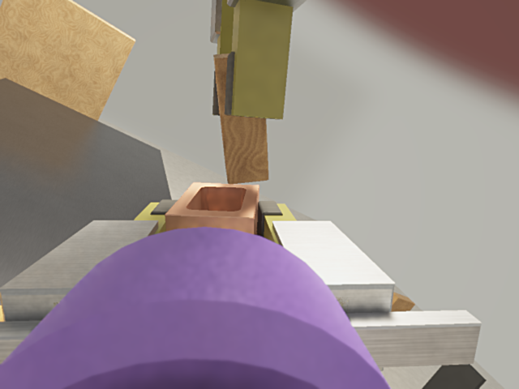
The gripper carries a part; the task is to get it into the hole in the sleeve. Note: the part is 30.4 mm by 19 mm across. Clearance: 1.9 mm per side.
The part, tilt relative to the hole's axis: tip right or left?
Right

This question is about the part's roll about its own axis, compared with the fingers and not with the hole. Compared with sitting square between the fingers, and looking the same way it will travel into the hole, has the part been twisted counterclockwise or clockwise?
clockwise

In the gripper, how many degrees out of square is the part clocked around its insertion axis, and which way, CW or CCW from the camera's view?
7° CW

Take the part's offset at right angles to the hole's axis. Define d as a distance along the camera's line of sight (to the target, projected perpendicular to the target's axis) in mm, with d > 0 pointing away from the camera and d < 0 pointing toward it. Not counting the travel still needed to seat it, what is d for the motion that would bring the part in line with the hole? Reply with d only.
-15.3

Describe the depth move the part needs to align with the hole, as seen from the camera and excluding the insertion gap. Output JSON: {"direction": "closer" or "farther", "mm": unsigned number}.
{"direction": "closer", "mm": 15.3}

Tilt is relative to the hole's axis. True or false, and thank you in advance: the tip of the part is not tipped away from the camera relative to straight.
False

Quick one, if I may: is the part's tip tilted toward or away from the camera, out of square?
Away

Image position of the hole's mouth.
(218, 197)

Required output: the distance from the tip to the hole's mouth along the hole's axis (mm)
9.1 mm

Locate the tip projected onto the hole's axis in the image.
(218, 178)

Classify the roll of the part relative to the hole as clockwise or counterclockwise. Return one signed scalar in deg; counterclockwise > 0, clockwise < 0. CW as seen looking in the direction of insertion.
11

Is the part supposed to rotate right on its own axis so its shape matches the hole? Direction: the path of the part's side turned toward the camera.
No

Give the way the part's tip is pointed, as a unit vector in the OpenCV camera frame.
[0.05, 0.90, 0.44]

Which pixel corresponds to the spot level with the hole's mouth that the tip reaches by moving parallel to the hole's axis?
(245, 188)

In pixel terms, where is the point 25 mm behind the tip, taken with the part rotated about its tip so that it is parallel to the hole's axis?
(246, 118)
